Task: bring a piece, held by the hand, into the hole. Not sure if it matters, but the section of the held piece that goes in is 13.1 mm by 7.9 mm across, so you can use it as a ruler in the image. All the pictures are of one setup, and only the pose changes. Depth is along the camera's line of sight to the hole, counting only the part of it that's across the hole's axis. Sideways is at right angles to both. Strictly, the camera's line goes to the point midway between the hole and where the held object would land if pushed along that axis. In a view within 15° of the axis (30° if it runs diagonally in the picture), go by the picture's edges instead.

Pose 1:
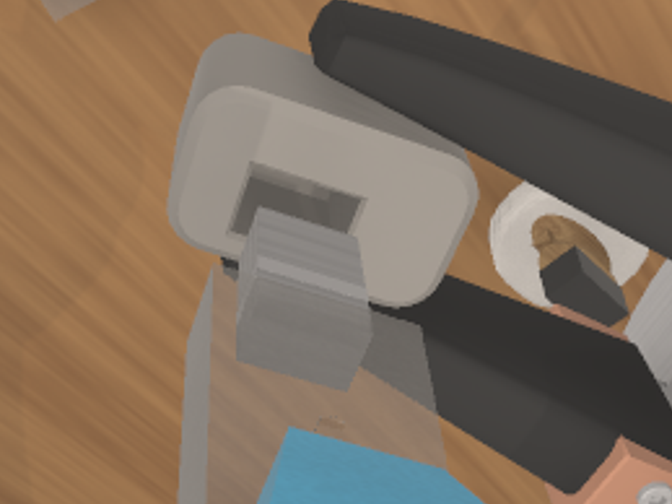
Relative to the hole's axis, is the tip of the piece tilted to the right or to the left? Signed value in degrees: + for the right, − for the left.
0.0
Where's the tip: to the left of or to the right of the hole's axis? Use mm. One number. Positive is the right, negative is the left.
0.0
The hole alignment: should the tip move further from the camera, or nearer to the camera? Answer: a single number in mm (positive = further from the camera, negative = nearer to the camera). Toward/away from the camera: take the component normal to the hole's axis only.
0.0
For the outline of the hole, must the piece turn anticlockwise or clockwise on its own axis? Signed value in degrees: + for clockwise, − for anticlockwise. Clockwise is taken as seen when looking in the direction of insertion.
0.0
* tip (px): (297, 247)
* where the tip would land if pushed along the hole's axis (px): (295, 217)
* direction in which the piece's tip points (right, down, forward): [0.00, -0.62, 0.78]

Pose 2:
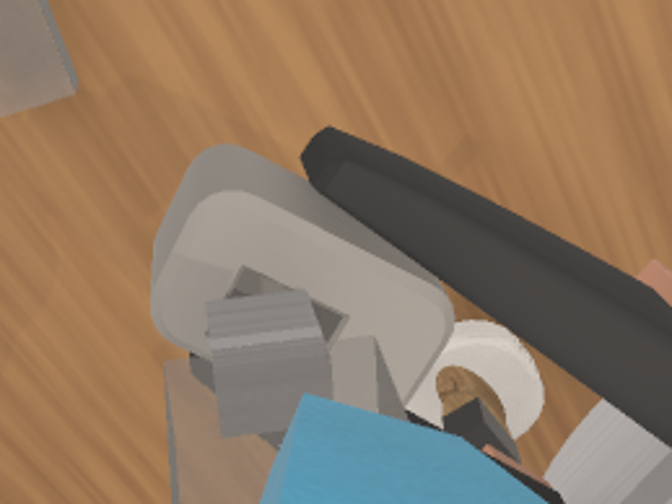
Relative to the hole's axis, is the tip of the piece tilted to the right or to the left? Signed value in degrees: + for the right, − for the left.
-1.5
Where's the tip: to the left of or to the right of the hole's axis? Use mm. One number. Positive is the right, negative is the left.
-2.4
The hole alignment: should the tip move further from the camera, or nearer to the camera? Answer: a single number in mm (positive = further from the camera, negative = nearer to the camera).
1.7
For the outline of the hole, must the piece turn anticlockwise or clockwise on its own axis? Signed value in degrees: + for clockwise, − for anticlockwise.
33.2
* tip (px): (258, 322)
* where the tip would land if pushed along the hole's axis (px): (257, 317)
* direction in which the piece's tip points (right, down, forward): [-0.08, -0.50, 0.87]

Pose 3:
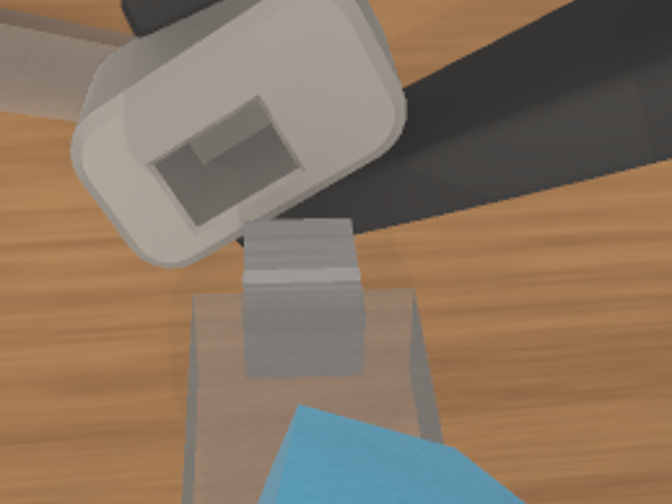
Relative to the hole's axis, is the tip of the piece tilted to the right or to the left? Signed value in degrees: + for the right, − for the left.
0.0
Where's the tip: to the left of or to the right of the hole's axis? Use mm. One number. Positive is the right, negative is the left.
8.8
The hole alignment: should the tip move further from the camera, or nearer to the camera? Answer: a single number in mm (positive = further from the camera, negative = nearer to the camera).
-9.4
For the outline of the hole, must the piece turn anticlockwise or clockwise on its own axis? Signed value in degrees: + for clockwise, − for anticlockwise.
-29.9
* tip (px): (297, 246)
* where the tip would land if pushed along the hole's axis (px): (297, 238)
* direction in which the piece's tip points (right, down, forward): [0.00, -0.62, 0.78]

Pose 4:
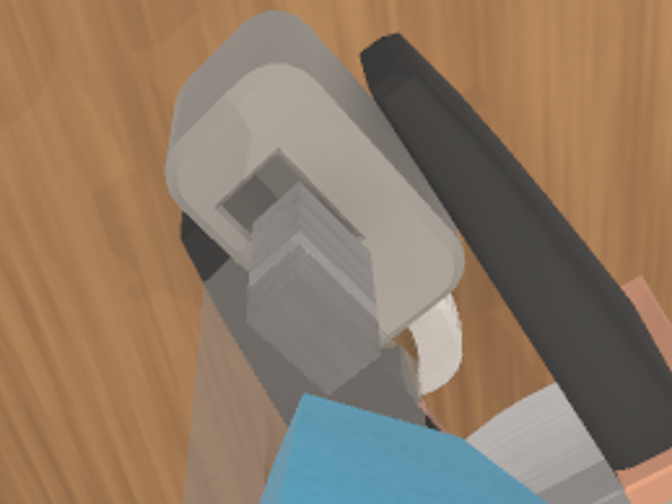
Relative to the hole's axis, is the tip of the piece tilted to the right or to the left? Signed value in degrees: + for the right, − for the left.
1.8
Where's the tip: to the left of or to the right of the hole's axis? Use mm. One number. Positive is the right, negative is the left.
2.7
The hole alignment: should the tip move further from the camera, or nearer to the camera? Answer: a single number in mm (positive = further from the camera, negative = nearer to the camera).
-1.0
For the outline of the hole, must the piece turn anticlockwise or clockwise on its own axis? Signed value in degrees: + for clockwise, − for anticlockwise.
1.0
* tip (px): (312, 235)
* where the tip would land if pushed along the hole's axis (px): (311, 228)
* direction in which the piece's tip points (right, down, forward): [0.03, -0.64, 0.76]

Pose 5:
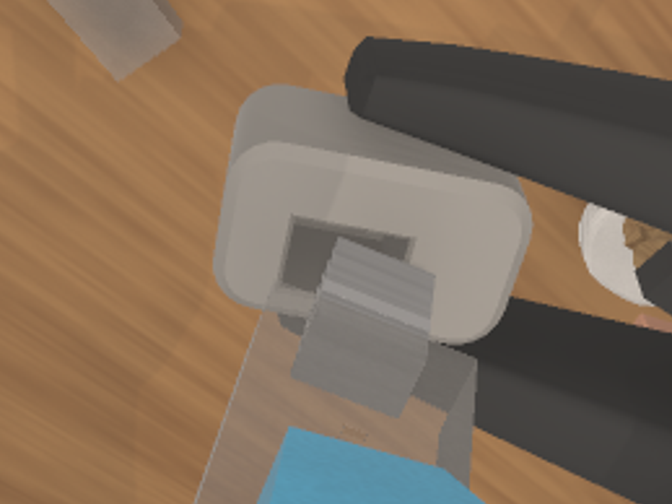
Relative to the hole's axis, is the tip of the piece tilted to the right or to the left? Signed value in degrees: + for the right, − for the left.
7.3
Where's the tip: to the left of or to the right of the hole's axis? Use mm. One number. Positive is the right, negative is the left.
3.8
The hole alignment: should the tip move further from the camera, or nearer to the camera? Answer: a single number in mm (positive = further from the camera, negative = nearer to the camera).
-1.2
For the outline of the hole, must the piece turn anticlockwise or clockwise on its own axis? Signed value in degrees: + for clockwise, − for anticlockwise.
-8.1
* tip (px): (375, 281)
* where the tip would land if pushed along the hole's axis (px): (374, 271)
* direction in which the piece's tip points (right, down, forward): [0.17, -0.56, 0.81]

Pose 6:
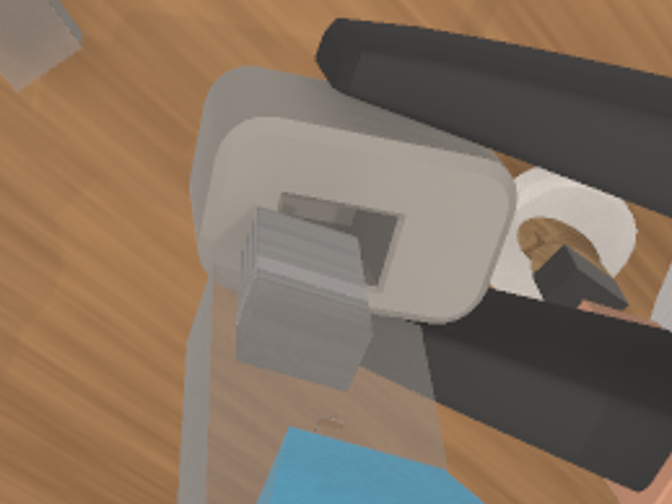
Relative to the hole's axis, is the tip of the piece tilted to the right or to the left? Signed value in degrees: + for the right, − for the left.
6.2
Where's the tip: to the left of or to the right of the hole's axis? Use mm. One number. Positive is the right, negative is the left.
-4.4
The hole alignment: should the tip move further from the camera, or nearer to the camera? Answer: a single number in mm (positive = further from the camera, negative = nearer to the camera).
1.7
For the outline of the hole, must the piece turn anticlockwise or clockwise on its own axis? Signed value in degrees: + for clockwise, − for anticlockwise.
-5.7
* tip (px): (297, 247)
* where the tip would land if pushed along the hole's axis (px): (296, 245)
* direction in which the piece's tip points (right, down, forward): [0.00, -0.62, 0.78]

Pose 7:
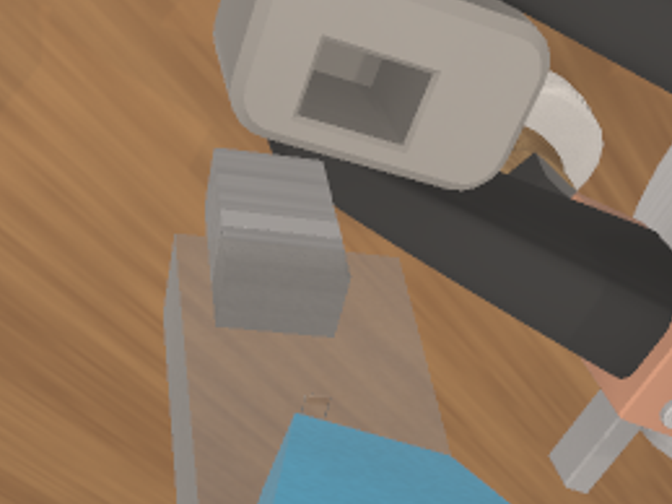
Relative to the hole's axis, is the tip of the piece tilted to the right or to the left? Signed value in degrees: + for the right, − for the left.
4.1
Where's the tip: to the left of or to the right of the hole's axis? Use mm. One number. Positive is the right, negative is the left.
-15.6
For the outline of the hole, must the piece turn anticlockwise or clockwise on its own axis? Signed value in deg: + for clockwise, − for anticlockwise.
8.9
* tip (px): (262, 182)
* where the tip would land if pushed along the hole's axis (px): (250, 142)
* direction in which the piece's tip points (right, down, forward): [-0.08, -0.72, 0.69]

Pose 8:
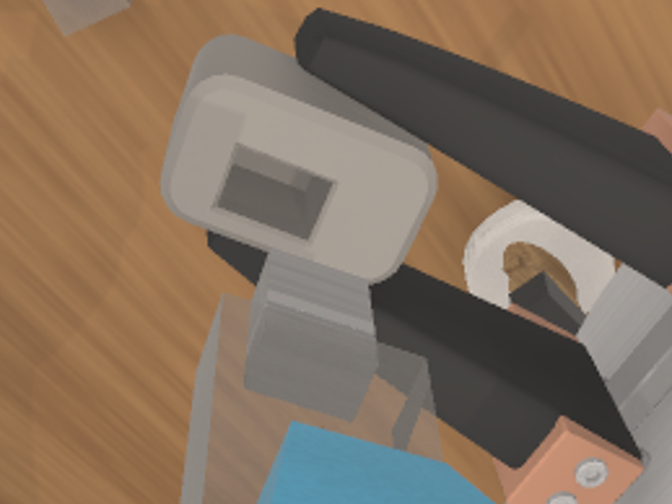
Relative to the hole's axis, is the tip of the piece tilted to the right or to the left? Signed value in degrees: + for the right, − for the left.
0.8
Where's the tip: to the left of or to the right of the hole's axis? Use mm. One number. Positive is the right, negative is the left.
4.4
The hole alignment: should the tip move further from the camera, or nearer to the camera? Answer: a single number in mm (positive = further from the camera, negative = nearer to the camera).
-1.9
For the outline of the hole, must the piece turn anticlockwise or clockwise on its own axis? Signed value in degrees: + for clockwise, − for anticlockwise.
2.6
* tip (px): (308, 289)
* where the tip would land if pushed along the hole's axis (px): (304, 207)
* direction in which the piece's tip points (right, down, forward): [0.03, -0.55, 0.83]
